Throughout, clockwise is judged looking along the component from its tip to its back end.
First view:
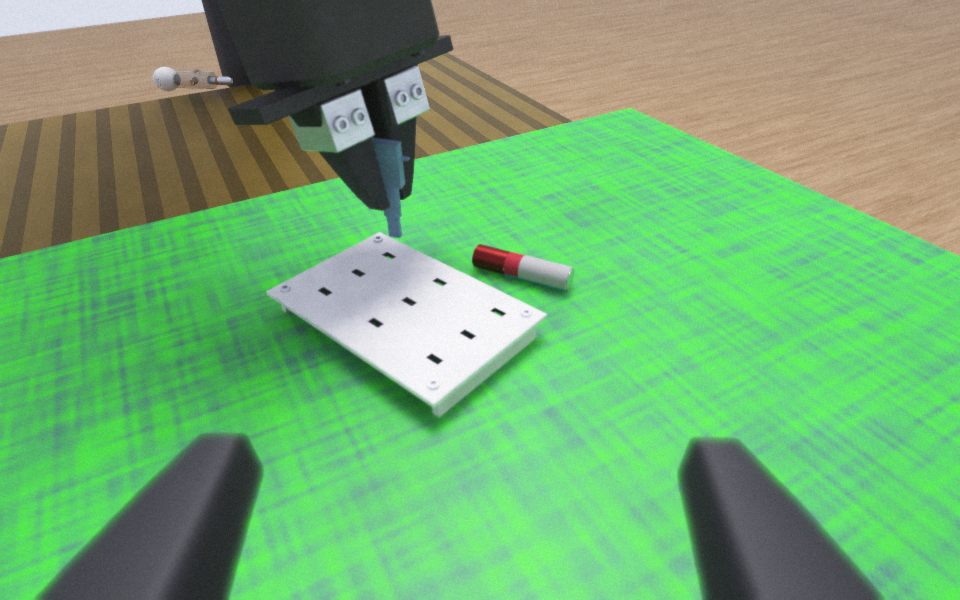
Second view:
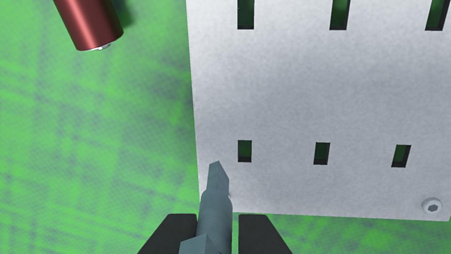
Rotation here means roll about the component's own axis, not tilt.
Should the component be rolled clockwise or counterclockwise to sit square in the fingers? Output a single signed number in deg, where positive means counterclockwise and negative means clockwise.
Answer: 24
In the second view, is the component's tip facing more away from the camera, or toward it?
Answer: away
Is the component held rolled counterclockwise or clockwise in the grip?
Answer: clockwise
